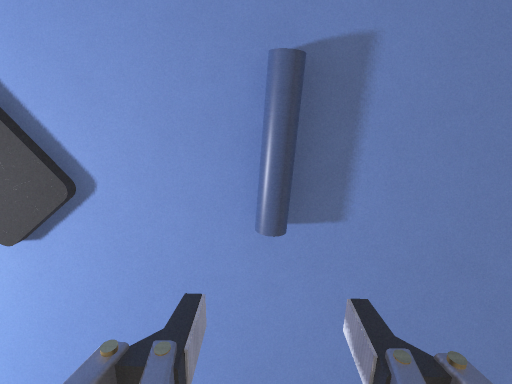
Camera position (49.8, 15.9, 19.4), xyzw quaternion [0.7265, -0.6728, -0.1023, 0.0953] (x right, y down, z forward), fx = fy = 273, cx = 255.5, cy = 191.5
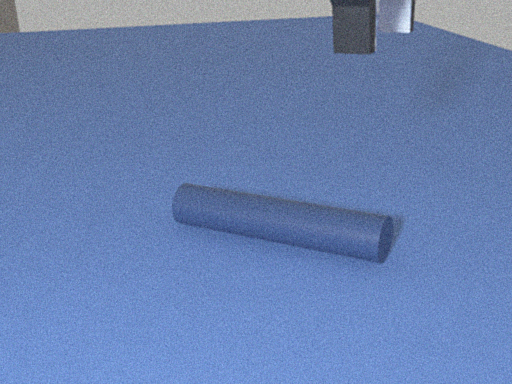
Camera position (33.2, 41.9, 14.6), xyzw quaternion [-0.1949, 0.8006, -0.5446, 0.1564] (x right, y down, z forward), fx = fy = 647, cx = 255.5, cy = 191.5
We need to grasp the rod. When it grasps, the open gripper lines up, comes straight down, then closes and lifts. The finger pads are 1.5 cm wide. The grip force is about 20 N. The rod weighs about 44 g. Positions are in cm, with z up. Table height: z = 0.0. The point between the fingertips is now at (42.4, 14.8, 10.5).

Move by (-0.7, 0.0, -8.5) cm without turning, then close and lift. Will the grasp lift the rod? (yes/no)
no
